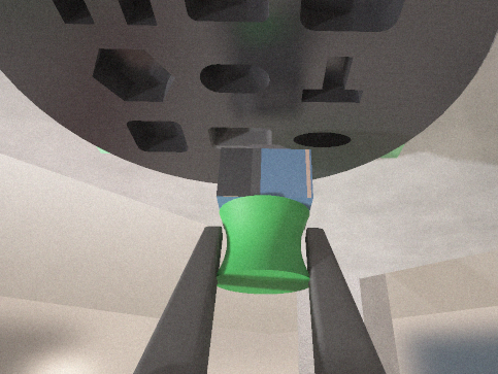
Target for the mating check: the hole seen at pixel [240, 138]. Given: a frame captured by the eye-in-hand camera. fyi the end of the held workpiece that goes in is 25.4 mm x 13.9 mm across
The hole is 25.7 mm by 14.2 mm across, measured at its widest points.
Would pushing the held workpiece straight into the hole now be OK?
No. Shift the held workpiece 11.1 mm left and 7.8 mm to the far side. Then slide it straight in.
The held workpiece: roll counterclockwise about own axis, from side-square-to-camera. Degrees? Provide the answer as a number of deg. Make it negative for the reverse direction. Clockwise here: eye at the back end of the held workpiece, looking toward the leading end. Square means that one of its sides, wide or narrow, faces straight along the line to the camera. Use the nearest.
0
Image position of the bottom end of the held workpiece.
[266, 149]
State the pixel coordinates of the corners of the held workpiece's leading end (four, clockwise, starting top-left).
[251, 144], [280, 145], [280, 153], [251, 153]
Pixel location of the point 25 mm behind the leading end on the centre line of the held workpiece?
[264, 203]
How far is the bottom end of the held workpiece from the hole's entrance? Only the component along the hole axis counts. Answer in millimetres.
10.3 mm
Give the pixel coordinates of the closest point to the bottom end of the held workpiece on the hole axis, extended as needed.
[239, 158]
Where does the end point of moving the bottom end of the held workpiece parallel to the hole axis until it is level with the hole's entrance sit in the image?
[266, 129]
